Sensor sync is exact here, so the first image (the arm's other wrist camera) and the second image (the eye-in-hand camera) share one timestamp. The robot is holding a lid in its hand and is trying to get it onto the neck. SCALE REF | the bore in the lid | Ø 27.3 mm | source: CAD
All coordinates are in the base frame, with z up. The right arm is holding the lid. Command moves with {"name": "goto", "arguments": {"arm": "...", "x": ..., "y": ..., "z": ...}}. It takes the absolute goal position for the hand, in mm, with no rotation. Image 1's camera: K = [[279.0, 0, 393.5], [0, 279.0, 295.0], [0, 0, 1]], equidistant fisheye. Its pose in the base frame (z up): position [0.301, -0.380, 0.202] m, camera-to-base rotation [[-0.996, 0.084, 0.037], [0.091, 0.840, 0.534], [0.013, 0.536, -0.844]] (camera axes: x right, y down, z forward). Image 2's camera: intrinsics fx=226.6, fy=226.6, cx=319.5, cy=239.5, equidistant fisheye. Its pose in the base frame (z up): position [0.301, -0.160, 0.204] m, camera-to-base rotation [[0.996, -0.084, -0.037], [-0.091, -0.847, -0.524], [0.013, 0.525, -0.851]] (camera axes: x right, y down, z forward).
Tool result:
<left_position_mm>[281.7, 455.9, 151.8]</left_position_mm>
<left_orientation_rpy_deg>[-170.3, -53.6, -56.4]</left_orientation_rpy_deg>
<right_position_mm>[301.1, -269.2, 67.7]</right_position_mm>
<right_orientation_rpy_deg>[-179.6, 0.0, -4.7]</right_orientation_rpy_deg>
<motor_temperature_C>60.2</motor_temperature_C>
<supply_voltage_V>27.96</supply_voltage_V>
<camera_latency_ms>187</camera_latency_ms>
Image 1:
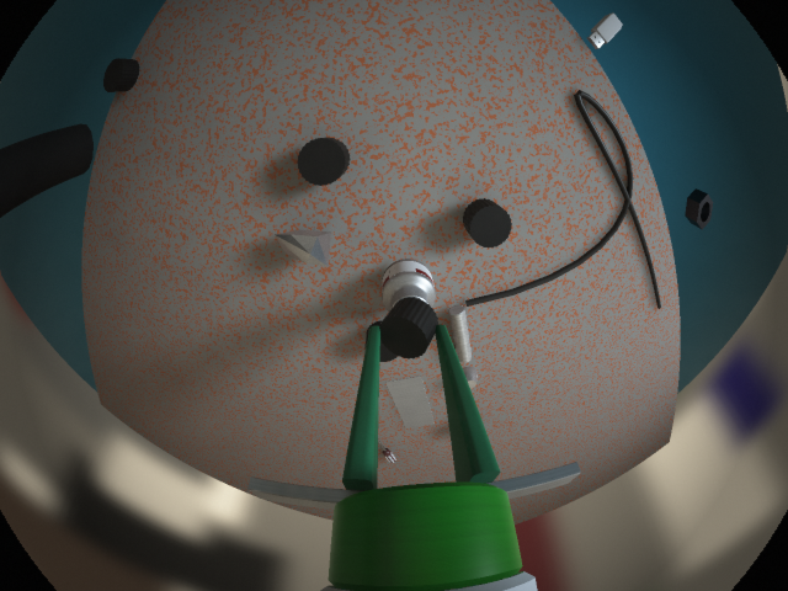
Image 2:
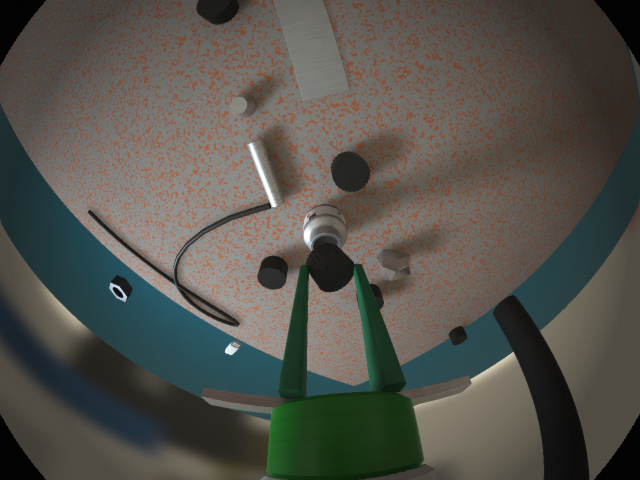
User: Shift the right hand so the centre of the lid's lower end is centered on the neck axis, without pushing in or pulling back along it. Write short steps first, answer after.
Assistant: Now at [301.1, -269.2, 67.7]
Move by [2.5, 3.9, 0.0]
x: 301.1 + 2.5 = 303.6
y: -269.2 + 3.9 = -265.3
z: 67.7 + 0.0 = 67.7
Answer: {"name": "goto", "arguments": {"arm": "right", "x": 303.6, "y": -265.3, "z": 67.7}}
